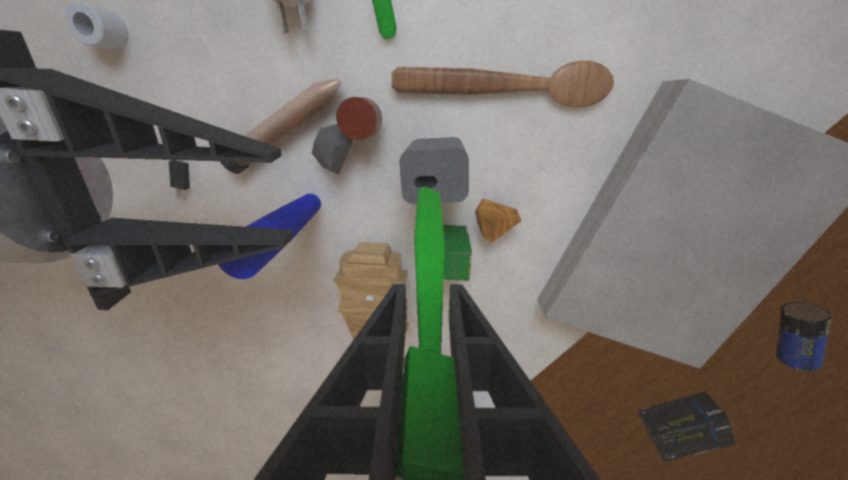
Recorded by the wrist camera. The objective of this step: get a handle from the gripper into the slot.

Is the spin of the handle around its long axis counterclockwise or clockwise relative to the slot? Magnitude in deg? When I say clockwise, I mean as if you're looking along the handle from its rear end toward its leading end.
clockwise, 23 degrees
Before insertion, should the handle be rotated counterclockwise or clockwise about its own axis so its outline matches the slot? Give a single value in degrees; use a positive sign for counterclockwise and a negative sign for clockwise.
23
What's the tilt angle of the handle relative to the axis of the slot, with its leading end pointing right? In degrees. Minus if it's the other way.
-2
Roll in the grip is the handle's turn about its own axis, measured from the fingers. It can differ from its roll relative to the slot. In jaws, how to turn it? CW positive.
-20°
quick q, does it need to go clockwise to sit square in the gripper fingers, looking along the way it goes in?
no
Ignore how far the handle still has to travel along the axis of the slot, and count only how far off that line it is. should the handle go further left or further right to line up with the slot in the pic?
further left
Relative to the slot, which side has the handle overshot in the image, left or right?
Right
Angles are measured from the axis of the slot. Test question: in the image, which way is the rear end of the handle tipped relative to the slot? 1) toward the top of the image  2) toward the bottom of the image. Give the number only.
2
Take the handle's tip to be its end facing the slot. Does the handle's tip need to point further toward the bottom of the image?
Yes
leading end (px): [429, 191]
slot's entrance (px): [425, 182]
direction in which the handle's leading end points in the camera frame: [0.01, -0.48, 0.87]
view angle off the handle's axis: 21 degrees
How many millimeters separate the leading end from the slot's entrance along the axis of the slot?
Can't tell exactly when looking along the axis: probably 11 to 31 mm. A side view would settle it.
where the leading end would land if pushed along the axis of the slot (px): [430, 182]
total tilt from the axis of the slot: 7 degrees
